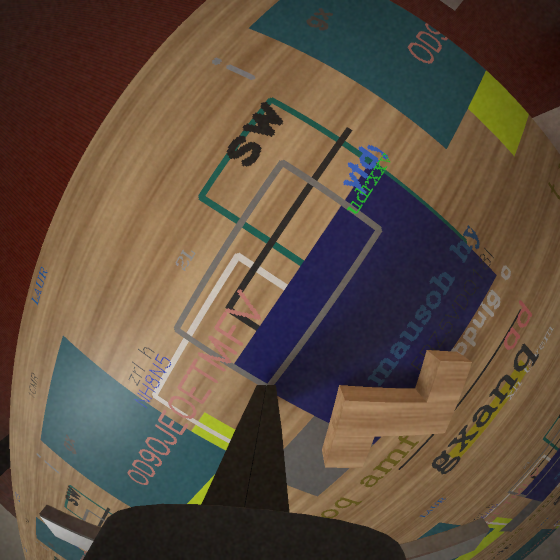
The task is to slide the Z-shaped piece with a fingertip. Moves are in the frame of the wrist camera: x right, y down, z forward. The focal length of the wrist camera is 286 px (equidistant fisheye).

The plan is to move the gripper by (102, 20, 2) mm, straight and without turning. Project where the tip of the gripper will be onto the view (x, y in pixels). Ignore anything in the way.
(432, 414)

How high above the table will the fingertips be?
4 mm

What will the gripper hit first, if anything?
The Z-shaped piece
